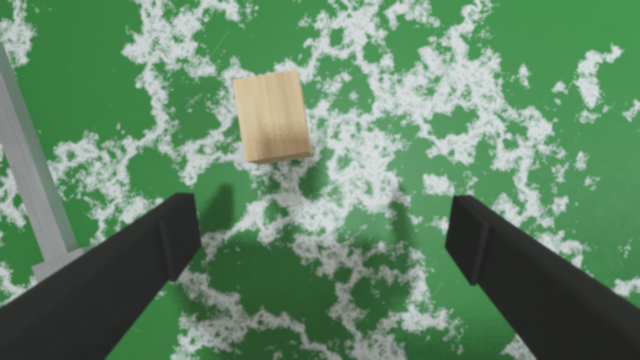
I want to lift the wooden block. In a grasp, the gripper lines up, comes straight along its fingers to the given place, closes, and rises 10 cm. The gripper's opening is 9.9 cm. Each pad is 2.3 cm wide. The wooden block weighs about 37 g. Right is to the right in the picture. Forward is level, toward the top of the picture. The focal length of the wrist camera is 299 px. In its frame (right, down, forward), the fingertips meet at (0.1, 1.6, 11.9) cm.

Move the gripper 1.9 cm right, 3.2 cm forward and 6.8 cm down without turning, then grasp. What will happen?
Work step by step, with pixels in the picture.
Open fingertips: (274, 154) and (433, 156)
Their height above the table: 1.5 cm
Way in: a finger hits the wooden block at (253, 160).
Answer: A finger hits the wooden block on the way in.
